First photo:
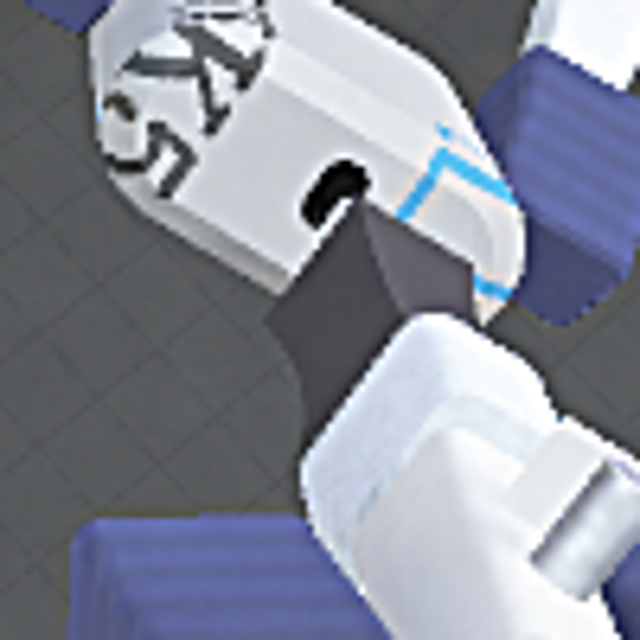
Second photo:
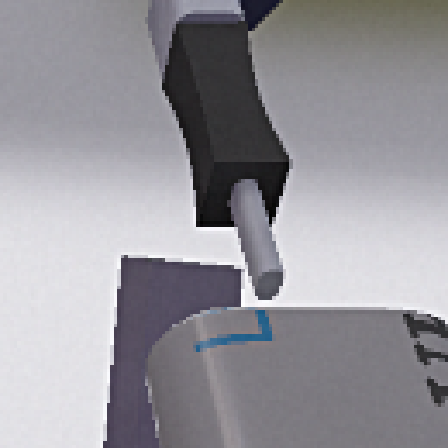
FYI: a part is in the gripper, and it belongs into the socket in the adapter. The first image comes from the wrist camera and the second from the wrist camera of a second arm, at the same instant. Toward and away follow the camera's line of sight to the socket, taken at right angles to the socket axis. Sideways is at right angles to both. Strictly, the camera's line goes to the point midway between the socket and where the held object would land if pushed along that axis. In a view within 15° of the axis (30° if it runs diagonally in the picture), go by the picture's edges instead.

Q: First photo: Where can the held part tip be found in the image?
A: (344, 230)
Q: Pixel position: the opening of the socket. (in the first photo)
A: (335, 196)
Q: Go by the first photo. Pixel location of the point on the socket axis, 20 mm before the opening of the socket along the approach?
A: (373, 300)
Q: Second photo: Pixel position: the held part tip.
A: (269, 285)
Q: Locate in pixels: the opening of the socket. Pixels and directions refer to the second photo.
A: (285, 337)
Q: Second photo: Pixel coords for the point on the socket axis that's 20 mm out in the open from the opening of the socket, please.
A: (240, 180)
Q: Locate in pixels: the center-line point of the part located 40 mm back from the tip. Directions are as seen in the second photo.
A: (191, 13)
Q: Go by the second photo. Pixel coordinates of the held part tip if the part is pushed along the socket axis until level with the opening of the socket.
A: (284, 339)
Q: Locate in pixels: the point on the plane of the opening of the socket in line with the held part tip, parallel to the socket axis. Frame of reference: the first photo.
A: (333, 199)
